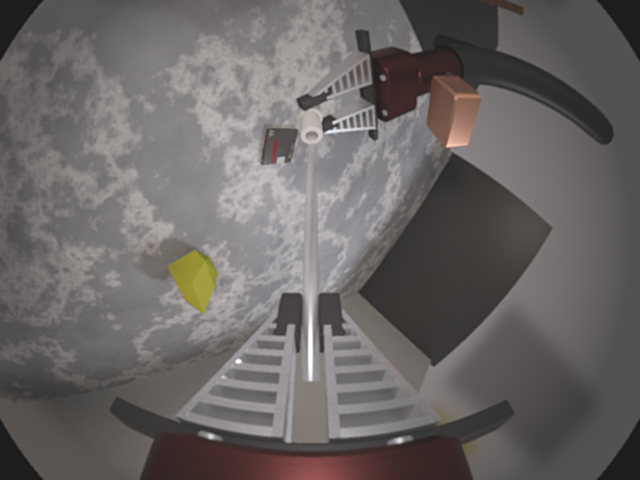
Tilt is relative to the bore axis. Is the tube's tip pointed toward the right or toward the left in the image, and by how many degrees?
Toward the right, 3.8°
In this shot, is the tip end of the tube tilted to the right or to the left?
It's tilted to the right.
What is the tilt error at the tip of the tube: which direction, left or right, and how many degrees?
Right, 3.8°
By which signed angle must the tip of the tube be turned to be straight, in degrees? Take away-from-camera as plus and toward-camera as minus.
-5.4°
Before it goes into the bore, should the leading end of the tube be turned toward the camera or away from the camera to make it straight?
toward
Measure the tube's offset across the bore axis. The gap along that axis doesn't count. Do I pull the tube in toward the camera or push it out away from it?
Pull it in toward the camera, 2.2 mm.
